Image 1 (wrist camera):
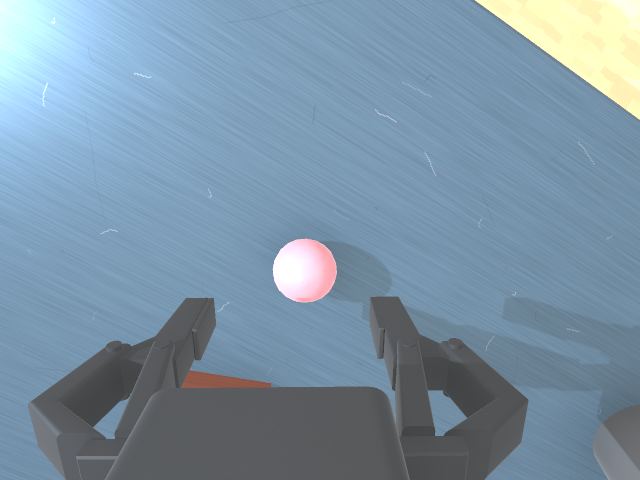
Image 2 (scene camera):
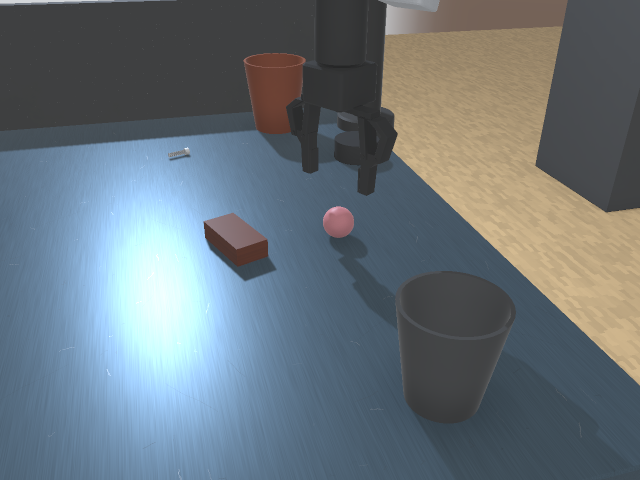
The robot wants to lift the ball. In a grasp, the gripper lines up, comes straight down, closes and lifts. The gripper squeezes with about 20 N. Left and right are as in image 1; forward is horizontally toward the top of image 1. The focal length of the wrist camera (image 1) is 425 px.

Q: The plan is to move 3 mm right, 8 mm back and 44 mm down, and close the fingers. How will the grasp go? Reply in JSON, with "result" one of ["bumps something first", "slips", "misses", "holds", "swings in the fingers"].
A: {"result": "holds"}

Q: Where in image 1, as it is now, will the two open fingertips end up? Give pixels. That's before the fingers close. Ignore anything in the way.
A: (241, 284) and (365, 283)

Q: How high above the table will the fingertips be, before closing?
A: 18 mm
